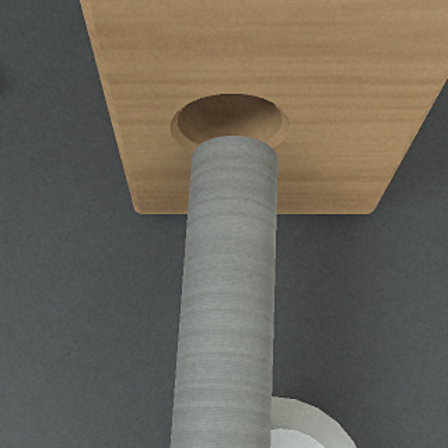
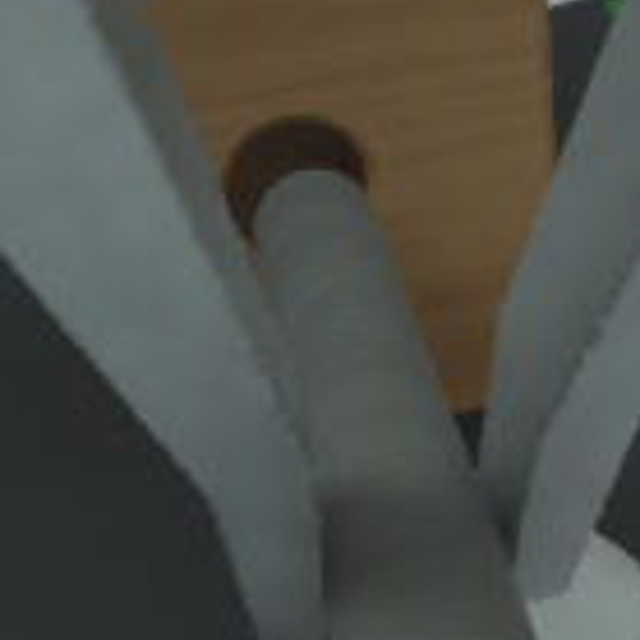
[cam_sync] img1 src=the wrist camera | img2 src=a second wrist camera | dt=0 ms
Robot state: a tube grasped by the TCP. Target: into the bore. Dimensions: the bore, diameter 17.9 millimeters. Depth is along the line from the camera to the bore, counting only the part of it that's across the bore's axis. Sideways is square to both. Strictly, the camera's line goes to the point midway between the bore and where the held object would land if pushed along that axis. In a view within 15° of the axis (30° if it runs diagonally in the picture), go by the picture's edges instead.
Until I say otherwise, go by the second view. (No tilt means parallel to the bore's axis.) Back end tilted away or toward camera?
toward
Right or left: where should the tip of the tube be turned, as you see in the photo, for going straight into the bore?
left
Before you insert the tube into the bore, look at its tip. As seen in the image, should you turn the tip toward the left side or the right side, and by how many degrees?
The left side, 2.3 degrees
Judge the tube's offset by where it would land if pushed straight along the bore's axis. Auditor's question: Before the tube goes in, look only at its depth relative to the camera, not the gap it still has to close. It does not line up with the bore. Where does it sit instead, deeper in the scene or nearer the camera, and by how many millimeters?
Deeper in the scene, 3 mm
